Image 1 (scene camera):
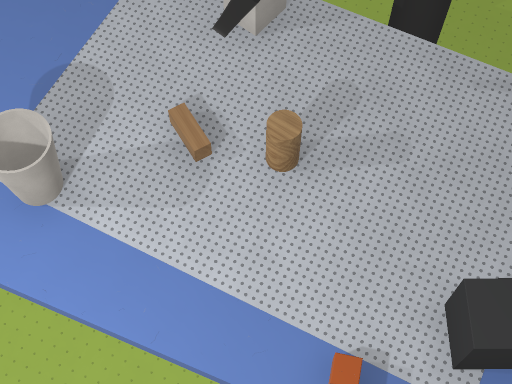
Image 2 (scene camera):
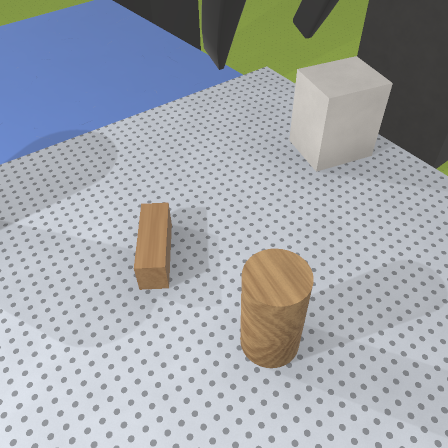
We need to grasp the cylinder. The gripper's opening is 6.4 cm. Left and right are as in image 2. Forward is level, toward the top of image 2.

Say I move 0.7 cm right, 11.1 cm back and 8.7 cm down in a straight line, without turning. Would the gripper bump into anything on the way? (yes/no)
no
